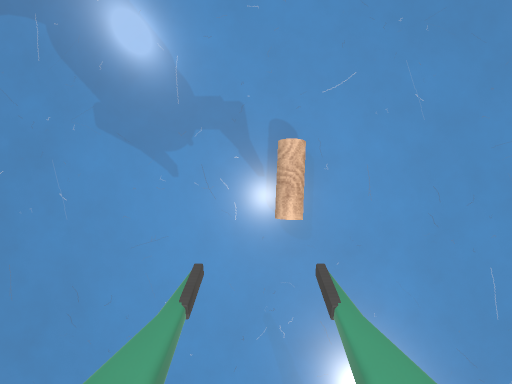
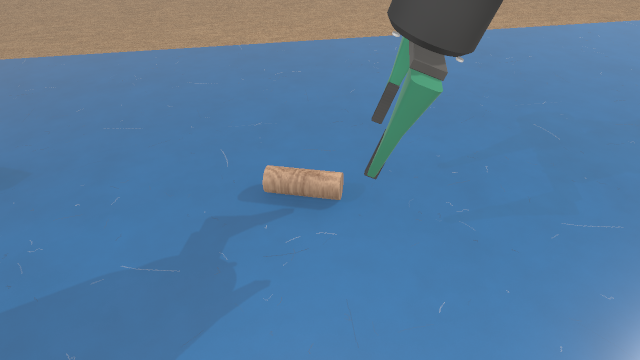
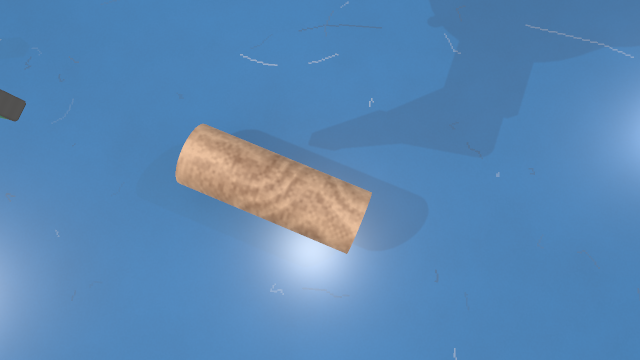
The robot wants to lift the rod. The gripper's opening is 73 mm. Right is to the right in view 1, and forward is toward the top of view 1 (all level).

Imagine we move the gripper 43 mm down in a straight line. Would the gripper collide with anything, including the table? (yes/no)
no
